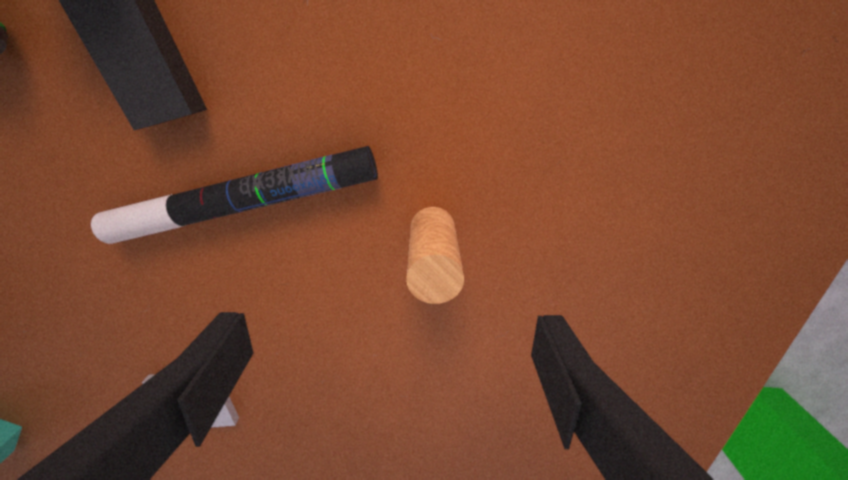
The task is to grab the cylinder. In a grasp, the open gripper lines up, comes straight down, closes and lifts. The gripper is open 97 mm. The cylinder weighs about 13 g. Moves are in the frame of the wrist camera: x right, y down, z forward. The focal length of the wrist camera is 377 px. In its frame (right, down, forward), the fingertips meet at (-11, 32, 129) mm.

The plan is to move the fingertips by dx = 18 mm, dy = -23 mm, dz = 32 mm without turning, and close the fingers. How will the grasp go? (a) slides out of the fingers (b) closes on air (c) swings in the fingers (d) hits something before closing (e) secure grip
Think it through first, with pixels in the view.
Open fingertips: (326, 260) and (553, 262)
Their height above the table: 41 mm
Way in: clear.
The fingers overlap it by 11 mm from their tips.
Width at the pads: 23 mm
Once gripped, the pads press on it head-on.
Weight: about 13 g
Center of mass: (433, 250), 3 mm horizontally from the middle of where it's gripped
The pads can hold that.
Answer: e

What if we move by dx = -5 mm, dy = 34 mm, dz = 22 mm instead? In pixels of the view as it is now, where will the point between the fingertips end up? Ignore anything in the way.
(383, 406)

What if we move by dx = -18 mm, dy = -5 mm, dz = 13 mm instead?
(346, 311)
